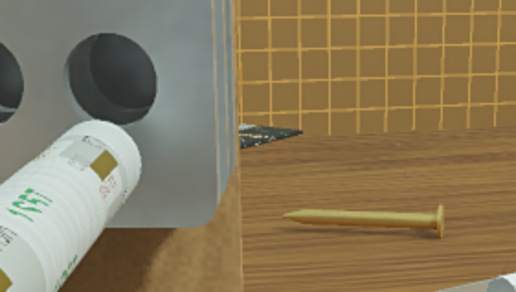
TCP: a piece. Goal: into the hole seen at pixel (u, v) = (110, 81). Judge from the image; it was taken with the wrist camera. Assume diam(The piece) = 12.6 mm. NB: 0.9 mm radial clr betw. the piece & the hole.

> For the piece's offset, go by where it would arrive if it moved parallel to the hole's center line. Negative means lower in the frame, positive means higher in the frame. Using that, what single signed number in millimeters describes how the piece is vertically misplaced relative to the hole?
-11 mm
